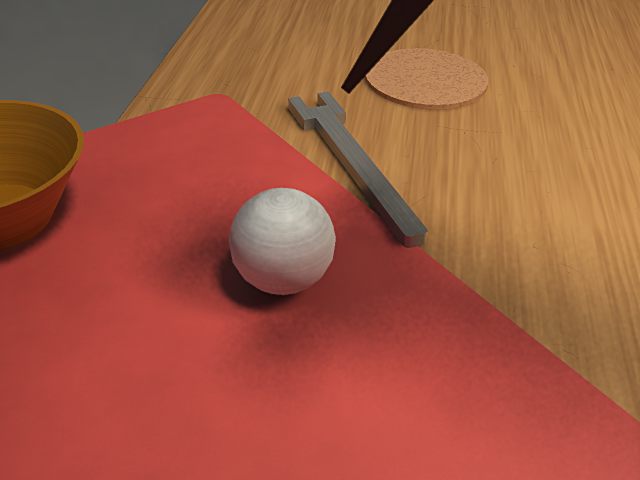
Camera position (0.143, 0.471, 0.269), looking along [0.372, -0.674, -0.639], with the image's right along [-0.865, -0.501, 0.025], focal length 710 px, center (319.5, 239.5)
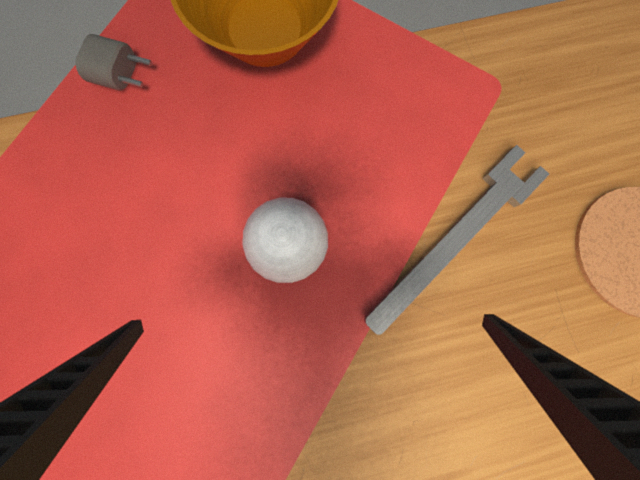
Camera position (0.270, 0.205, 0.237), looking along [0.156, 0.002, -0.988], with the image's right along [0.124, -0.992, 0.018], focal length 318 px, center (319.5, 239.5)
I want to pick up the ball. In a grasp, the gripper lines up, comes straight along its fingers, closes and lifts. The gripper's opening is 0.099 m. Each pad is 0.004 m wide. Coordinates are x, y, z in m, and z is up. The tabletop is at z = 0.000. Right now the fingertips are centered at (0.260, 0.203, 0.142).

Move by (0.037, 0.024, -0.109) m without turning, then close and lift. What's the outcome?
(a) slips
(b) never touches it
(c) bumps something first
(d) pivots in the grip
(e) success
e
